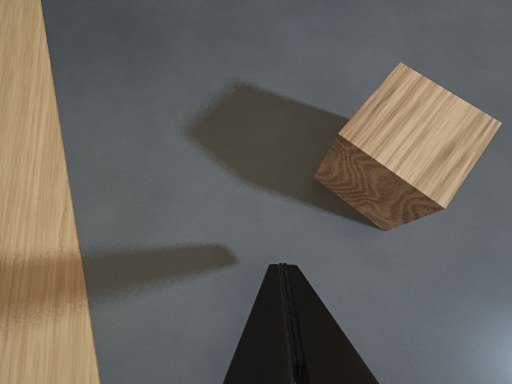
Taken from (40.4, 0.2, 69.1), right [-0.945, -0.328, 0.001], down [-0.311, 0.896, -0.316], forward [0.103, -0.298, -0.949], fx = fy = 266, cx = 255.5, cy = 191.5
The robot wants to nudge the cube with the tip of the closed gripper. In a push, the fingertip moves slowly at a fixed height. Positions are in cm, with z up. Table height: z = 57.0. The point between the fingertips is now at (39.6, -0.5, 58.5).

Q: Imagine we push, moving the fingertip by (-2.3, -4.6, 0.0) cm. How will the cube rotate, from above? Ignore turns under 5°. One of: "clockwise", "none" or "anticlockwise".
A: none
